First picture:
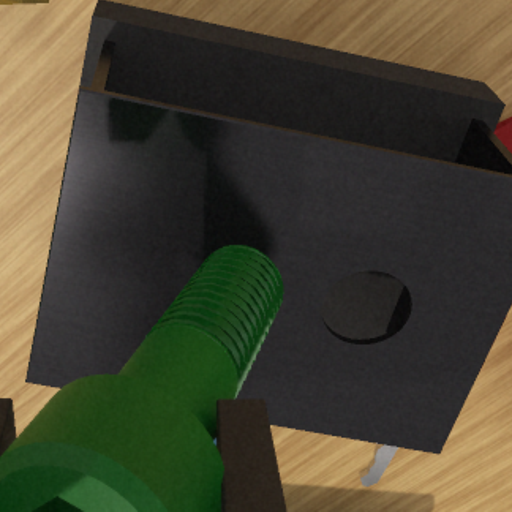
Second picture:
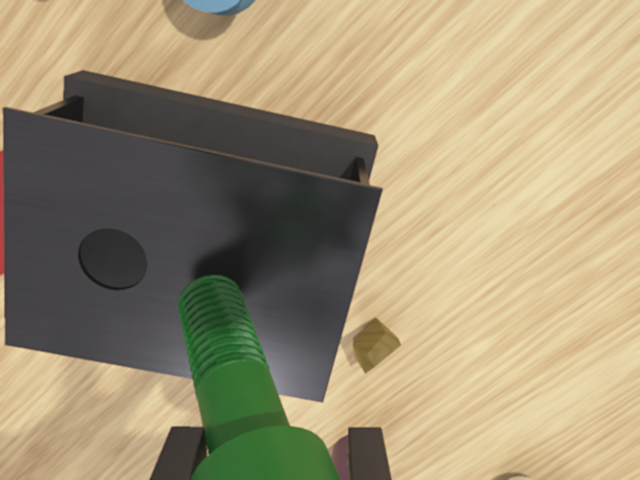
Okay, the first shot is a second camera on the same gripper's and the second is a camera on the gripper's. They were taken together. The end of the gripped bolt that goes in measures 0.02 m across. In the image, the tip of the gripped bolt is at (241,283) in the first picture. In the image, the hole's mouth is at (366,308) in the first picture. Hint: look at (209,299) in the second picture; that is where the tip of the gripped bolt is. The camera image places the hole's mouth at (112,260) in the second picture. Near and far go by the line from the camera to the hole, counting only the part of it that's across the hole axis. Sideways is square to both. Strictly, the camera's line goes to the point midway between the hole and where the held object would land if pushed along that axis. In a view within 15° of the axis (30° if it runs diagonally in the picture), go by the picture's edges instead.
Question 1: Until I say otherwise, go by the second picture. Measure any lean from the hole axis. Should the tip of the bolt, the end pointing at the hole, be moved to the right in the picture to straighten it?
Yes
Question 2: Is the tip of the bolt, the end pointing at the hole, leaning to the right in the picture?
No
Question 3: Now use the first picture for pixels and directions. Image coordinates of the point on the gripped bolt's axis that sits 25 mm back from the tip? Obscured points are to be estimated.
(208,338)
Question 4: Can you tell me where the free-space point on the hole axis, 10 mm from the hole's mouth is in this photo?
(376,335)
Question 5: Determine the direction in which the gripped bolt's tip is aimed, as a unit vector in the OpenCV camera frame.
[0.34, -0.25, 0.91]
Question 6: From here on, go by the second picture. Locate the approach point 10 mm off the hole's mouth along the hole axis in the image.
(100,274)
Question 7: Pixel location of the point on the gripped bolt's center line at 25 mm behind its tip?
(225,354)
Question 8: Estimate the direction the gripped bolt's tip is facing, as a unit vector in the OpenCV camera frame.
[-0.33, -0.51, 0.80]
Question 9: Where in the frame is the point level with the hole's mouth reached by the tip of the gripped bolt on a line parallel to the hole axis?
(212,291)
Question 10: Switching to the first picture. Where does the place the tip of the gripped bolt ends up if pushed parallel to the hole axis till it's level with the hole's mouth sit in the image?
(240,269)
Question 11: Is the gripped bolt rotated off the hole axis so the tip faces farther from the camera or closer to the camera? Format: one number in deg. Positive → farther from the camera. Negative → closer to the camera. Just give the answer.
13
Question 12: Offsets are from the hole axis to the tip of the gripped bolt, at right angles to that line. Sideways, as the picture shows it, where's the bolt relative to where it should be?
Too far left
